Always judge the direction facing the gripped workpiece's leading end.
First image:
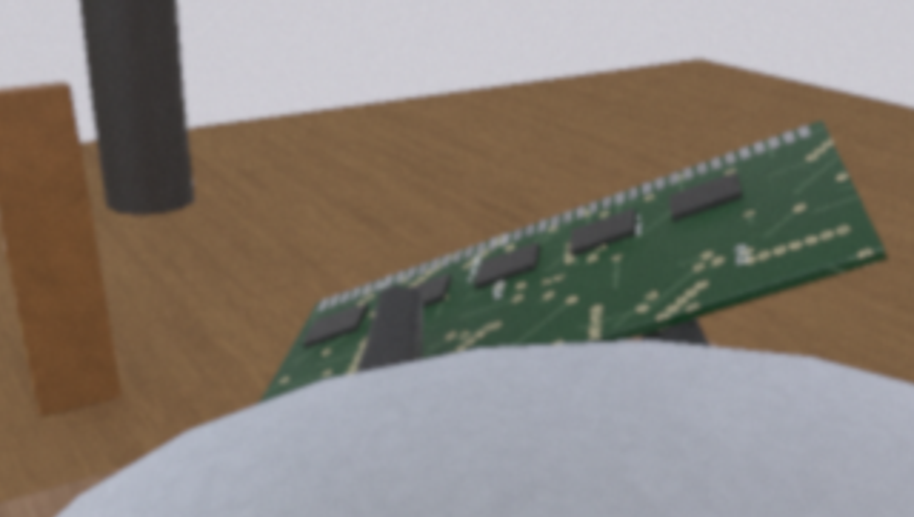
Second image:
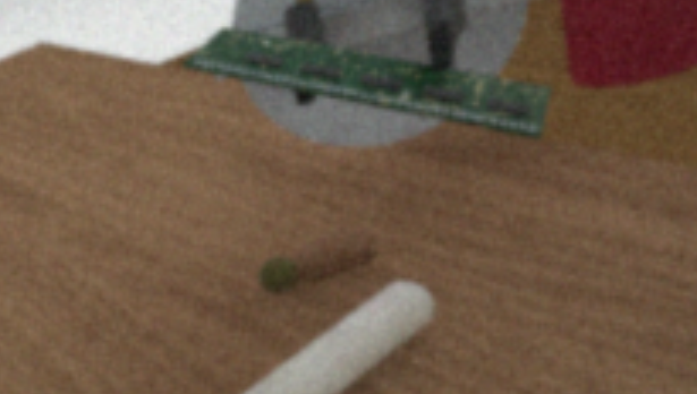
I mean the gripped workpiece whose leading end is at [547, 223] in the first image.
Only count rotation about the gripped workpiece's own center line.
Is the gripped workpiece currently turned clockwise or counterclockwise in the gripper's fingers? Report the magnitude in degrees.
clockwise, 26°
